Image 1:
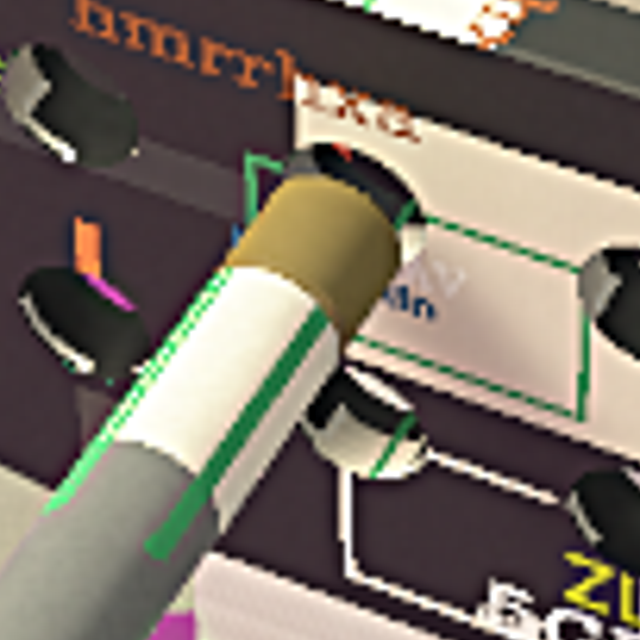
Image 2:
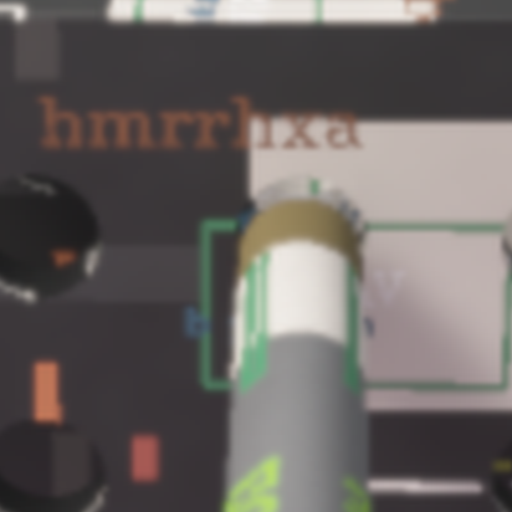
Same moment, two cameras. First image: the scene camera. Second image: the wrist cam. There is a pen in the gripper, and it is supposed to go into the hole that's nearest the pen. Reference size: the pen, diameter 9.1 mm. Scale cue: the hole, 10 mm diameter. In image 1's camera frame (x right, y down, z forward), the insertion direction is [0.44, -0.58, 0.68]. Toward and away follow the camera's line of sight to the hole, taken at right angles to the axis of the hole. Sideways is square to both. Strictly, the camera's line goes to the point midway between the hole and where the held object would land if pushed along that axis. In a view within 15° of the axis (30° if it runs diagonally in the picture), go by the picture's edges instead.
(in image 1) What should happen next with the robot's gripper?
It's lined up and straight, so slide it straight in.
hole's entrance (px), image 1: [353, 205]
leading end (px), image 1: [343, 222]
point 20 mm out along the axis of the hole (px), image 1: [199, 422]
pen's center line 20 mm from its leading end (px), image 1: [189, 441]
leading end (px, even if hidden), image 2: [301, 250]
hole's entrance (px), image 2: [301, 239]
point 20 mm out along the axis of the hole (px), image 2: [299, 350]
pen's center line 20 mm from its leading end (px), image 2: [300, 362]
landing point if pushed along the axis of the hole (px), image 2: [301, 243]
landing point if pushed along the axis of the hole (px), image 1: [353, 208]
